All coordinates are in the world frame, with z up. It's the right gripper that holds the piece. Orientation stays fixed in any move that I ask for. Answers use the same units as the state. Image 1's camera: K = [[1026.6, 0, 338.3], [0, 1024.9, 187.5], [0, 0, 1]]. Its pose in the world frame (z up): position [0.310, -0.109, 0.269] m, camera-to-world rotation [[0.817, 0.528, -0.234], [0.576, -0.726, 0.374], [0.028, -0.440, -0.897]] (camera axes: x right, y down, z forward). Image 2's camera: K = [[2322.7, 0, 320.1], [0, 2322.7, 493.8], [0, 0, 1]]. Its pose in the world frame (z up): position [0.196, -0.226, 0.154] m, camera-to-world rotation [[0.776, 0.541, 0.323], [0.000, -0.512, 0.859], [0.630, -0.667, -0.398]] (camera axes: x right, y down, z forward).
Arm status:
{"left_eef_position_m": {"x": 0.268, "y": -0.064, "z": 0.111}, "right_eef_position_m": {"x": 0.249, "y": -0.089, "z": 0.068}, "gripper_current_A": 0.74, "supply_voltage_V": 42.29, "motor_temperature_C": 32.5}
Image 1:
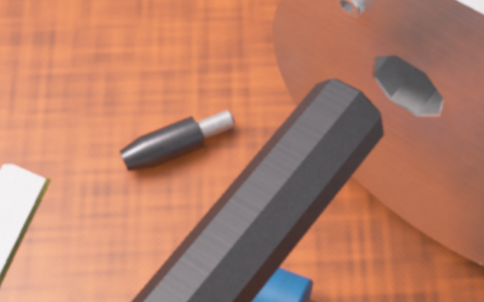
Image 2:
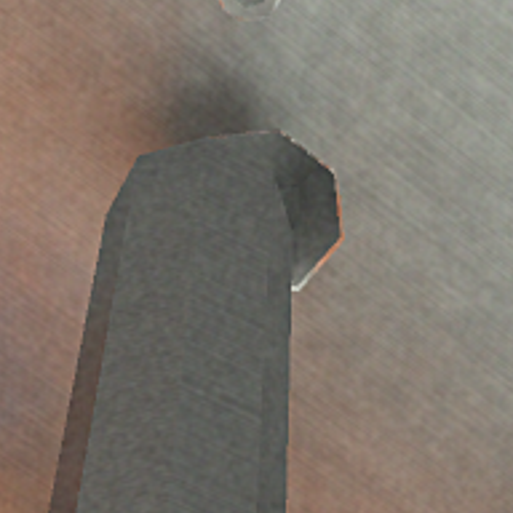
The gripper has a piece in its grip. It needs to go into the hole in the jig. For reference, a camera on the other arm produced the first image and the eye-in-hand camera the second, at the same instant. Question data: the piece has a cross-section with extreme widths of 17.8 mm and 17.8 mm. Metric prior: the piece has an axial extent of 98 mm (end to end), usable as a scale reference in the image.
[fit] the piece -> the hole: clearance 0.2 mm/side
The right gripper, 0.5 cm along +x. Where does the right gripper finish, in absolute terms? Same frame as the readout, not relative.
{"x": 0.254, "y": -0.089, "z": 0.068}
